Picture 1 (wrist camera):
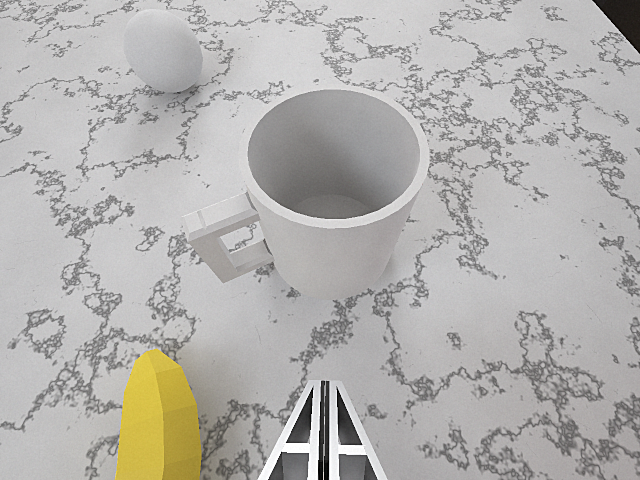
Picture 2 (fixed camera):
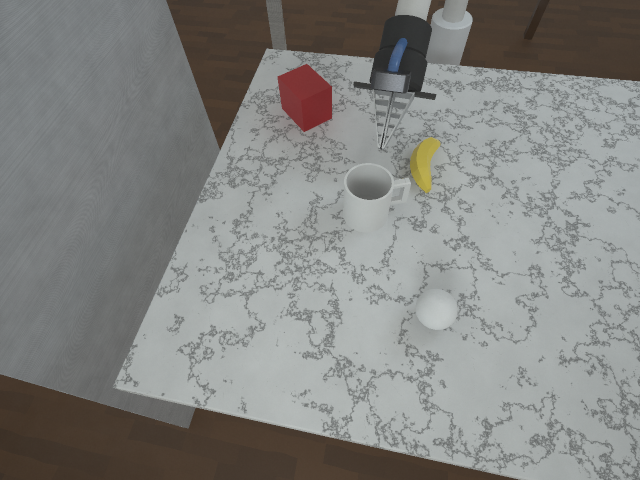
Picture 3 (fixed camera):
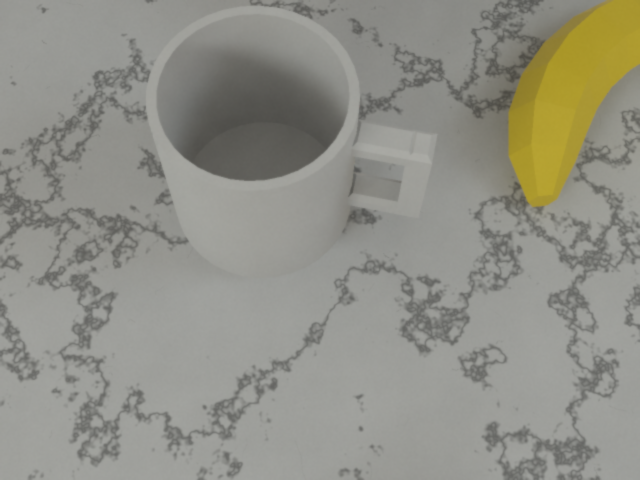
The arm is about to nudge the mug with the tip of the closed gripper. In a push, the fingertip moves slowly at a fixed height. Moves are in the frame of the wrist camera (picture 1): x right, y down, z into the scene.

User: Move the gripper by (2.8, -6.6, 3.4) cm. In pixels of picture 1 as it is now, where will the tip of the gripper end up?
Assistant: (392, 197)

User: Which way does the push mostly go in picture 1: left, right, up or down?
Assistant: up

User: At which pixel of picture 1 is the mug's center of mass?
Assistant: (320, 216)

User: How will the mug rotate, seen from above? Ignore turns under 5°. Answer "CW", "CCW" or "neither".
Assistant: CCW

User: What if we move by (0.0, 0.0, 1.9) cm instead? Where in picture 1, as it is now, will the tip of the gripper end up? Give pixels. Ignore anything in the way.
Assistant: (324, 373)

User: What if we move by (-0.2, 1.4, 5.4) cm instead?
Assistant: (319, 372)

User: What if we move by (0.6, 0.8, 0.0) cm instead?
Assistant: (345, 425)

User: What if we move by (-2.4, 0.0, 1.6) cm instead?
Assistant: (254, 377)
